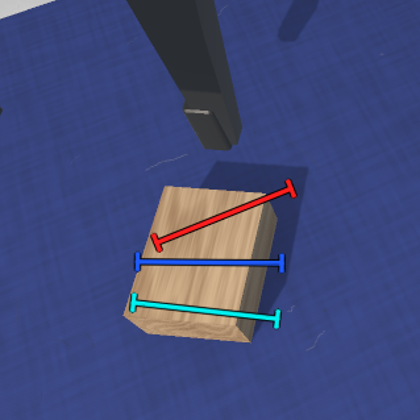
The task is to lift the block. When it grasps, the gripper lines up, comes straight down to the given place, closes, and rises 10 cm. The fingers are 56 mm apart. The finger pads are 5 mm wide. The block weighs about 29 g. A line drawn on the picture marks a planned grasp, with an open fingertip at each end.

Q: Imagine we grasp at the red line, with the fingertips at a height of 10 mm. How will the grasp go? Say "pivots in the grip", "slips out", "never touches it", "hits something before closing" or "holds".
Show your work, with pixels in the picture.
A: Open fingertips: (156, 242) and (291, 188)
Way in: clear.
The fingers overlap it by 14 mm from their tips.
They meet a corner or a slope.
That's too steep for friction to hold.
Answer: slips out
